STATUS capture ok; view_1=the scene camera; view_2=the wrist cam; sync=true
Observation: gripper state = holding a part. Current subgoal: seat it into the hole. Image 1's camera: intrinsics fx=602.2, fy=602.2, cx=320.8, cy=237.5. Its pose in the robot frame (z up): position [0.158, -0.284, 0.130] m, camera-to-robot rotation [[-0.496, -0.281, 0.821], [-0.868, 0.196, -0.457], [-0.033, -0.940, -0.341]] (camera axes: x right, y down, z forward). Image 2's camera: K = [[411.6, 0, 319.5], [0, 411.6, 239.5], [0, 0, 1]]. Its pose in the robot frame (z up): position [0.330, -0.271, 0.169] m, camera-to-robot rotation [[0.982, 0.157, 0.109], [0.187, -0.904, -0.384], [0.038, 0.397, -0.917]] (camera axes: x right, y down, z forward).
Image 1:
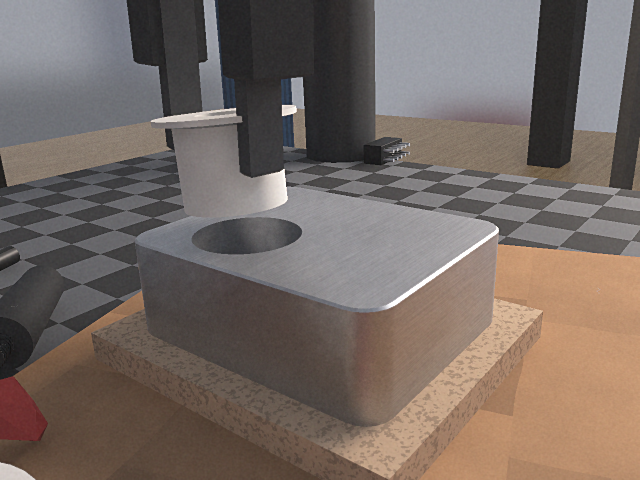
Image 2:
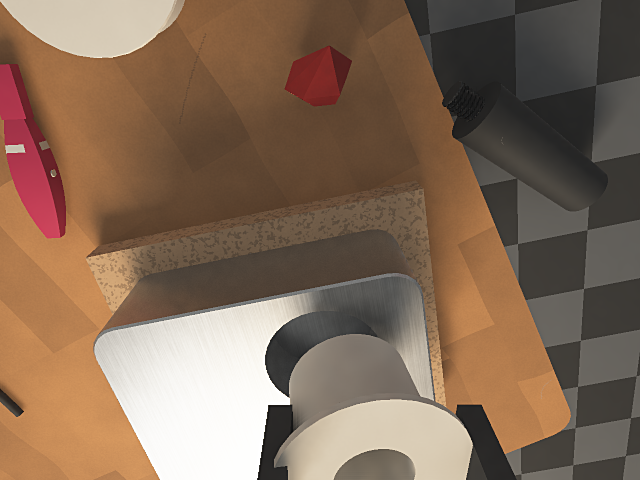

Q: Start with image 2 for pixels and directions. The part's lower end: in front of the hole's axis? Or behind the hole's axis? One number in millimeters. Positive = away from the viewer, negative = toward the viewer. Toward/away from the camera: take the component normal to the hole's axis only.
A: 2
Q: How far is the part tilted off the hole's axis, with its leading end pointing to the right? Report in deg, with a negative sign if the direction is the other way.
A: -5
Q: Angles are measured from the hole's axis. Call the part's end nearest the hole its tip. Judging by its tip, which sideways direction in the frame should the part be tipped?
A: Right
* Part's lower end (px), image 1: (236, 204)
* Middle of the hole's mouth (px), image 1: (247, 234)
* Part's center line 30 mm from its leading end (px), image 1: (225, 122)
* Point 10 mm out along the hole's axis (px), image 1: (245, 208)
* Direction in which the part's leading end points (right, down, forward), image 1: [0.09, 0.96, 0.27]
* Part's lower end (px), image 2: (348, 383)
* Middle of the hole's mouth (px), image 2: (324, 361)
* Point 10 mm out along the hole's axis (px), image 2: (325, 382)
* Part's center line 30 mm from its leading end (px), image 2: (371, 467)
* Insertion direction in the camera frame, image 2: [-0.04, -0.40, 0.92]
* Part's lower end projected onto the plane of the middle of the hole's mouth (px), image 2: (345, 362)
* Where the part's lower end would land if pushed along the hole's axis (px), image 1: (238, 229)
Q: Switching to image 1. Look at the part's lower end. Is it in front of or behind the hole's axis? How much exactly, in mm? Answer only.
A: Behind, 7 mm
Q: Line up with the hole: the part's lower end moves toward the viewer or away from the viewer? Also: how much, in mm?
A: Toward, 7 mm
